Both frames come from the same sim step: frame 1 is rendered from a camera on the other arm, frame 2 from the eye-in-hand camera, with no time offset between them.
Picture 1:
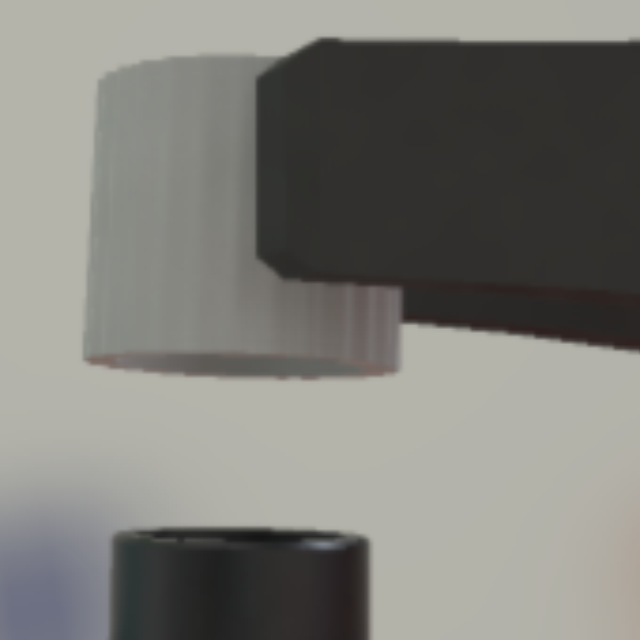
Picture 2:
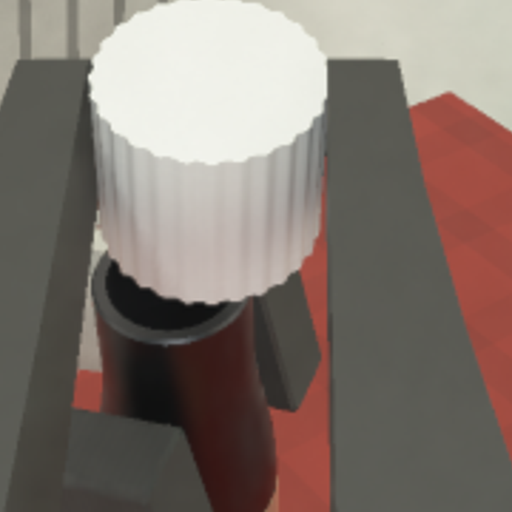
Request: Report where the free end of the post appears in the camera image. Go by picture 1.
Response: x=240, y=534

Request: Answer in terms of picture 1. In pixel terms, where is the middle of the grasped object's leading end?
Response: x=241, y=366

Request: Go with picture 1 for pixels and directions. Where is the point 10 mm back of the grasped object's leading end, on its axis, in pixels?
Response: x=246, y=218

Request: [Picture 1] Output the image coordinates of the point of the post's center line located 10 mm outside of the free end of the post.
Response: x=243, y=375

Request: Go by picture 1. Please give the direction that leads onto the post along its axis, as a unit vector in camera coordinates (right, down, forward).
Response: [-0.01, 0.99, -0.15]

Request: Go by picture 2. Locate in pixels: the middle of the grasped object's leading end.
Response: x=210, y=216

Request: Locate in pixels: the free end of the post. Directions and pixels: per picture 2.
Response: x=171, y=278

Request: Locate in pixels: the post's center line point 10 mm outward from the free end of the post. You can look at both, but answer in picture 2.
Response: x=165, y=211

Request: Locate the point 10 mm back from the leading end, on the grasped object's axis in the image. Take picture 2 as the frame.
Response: x=210, y=144

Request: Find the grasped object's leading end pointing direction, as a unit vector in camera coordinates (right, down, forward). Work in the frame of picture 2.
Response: [-0.04, 0.71, 0.70]

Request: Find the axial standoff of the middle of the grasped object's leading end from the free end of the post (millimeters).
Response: 11

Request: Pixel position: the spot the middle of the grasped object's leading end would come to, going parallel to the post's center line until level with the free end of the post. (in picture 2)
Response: x=214, y=289

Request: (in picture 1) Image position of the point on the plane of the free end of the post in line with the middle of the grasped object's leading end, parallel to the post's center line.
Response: x=238, y=530

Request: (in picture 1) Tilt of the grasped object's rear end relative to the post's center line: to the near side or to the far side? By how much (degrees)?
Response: 3° to the far side

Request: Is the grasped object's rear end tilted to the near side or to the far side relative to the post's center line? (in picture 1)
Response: far side

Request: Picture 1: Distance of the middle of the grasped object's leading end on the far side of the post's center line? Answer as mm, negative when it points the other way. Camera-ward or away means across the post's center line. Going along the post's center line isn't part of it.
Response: 5

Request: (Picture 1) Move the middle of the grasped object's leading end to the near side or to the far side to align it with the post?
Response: near side

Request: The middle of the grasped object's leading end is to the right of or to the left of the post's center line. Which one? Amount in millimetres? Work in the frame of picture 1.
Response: 0 mm
